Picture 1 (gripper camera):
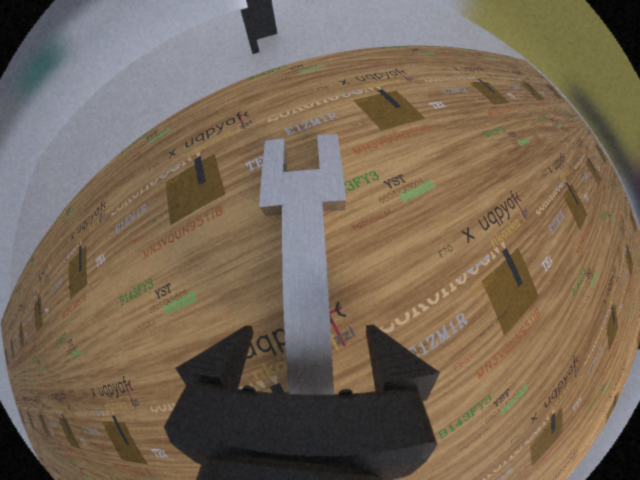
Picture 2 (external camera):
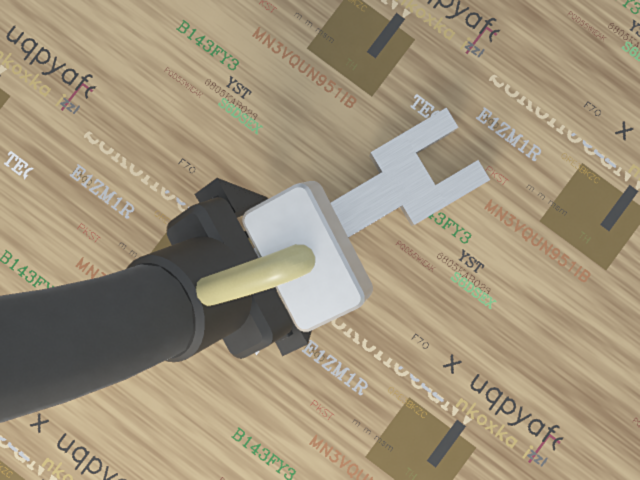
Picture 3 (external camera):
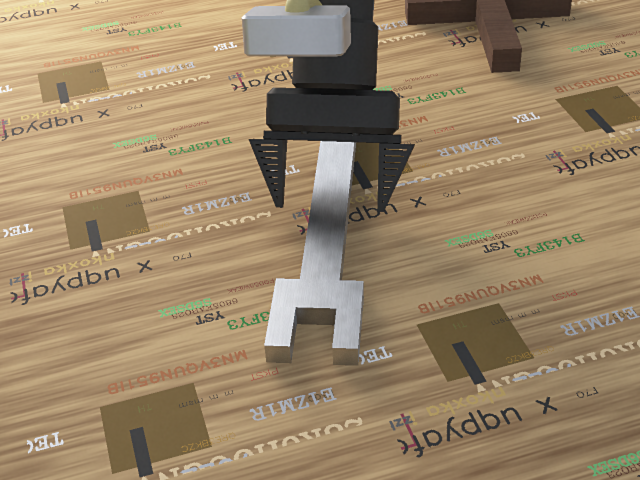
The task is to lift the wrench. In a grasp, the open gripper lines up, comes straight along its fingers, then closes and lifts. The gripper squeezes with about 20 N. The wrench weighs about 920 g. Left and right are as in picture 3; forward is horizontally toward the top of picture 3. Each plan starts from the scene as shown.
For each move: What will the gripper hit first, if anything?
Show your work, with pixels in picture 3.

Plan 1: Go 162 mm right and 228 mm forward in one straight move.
Path of the gripper's tip: [329, 209] to [520, 31]
Height above the table: 9 mm to 9 mm
After 39 mm, a finger hits the wrench at [317, 164].
Answer: The wrench

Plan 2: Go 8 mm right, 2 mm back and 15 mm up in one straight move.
Path of the gripper's tip: [329, 209] to [341, 192]
Height above the table: 9 mm to 24 mm
Nothing is in the way.
Answer: Nothing

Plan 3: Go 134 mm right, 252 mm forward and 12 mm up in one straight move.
Path of the gripper's tip: [329, 209] to [484, 6]
Height above the table: 9 mm to 21 mm
After 51 mm, a finger hits the wrench at [318, 154].
Answer: The wrench
